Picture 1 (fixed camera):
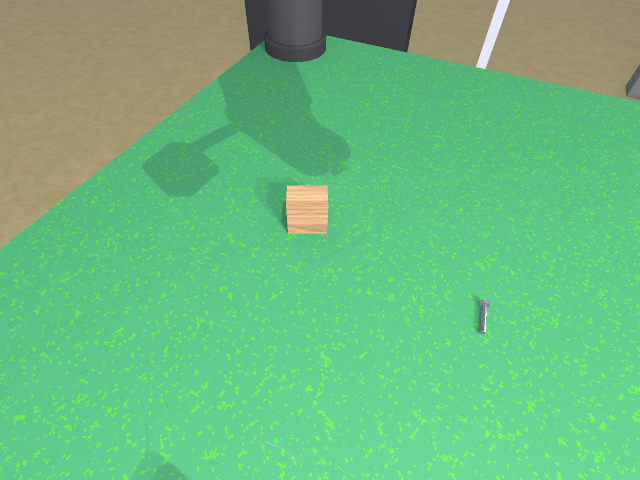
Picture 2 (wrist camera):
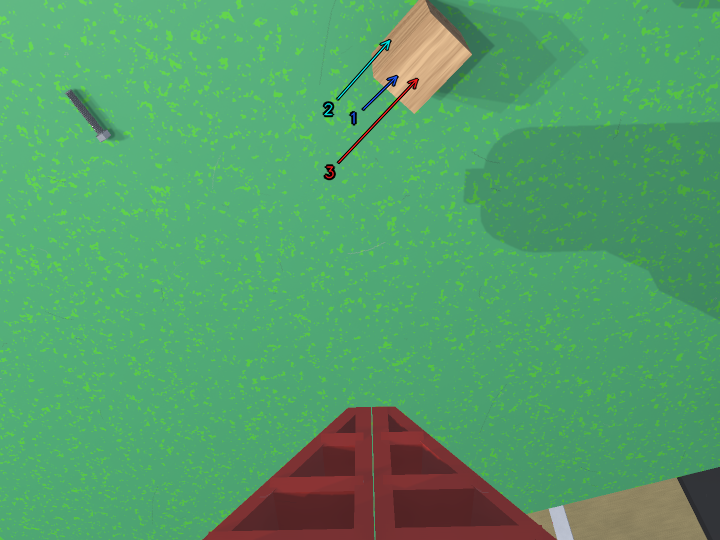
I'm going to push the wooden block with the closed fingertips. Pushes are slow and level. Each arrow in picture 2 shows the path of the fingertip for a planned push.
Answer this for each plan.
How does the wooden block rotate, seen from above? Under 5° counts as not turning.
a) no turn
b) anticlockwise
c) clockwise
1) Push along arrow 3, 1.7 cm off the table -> b
